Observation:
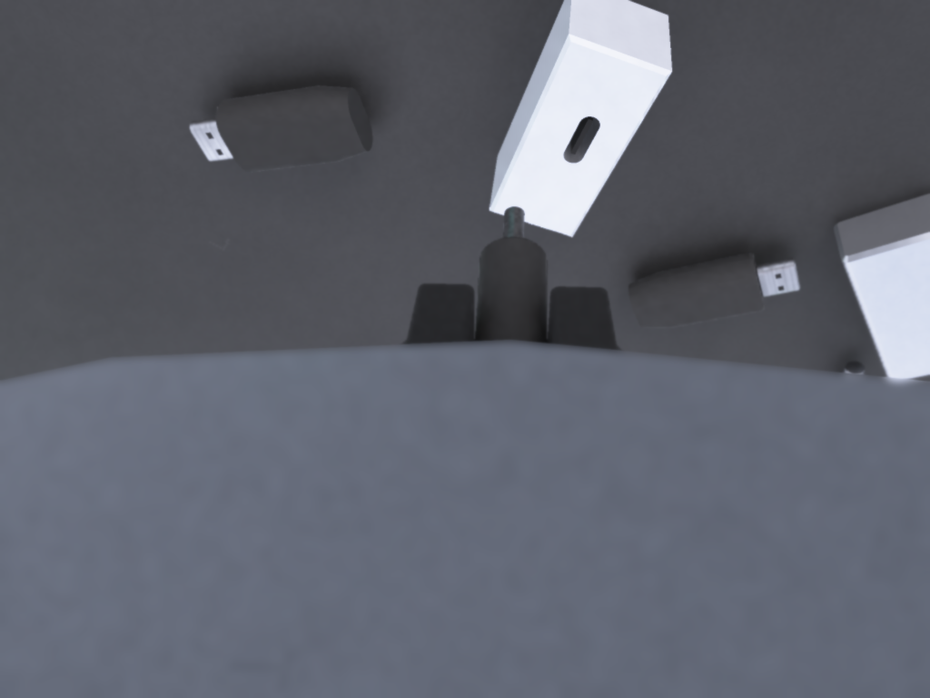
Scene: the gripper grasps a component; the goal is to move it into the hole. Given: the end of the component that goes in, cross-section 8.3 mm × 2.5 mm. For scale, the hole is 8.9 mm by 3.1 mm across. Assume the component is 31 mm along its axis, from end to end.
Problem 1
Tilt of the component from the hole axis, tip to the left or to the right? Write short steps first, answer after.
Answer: Tip at [514, 227]
10 mm back along its center line: [512, 292]
If it were straight, that would be at [506, 287]
The difference has a component of 5.6 px to the right
At about 8.5 px/mm, that's 5.6 / 8.5 = 0.7 mm
Its rear end leans asin(0.7 / 10) = 4° that way, so its tip points to the left
Final answer: left

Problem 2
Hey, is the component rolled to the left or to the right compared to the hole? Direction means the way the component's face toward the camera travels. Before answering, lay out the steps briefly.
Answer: Across its tip, its midline runs from [504, 227] to [524, 228]
Matched to the hole, that would run from [504, 225] to [523, 230]
So it's rolled about 18° to the left
Final answer: left

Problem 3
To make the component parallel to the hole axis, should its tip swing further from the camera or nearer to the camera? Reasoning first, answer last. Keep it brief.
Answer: If it were straight, the component would be seen about 44° from end-on
It's seen about 48° from end-on
Its rear end leans 48 - 44 = 4° further from the camera, so its tip points nearer to the camera
Final answer: further

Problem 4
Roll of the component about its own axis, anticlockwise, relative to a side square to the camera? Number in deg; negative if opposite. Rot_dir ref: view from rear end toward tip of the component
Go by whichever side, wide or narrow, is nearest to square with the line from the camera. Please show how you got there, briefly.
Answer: Across its tip, its midline runs from [504, 227] to [524, 228]
Square to the camera, that would run from [504, 227] to [524, 228]
So it's rolled about 0°
Final answer: 0

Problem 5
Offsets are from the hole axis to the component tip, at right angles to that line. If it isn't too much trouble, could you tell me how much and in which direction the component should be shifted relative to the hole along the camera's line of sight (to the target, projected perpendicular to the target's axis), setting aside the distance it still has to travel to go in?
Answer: 5.4 mm away from the camera

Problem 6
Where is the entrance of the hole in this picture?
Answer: [581, 140]

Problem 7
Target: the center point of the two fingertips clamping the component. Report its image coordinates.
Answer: [510, 360]

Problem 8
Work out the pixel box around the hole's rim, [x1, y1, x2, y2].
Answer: [563, 116, 599, 163]

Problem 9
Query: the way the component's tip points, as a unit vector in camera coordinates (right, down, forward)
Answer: [0.06, -0.84, 0.53]

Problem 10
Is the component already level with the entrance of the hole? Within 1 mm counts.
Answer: no

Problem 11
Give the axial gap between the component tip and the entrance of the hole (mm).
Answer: 25.3

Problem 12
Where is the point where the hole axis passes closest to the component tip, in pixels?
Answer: [575, 262]

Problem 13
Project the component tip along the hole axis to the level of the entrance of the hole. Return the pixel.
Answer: [528, 106]
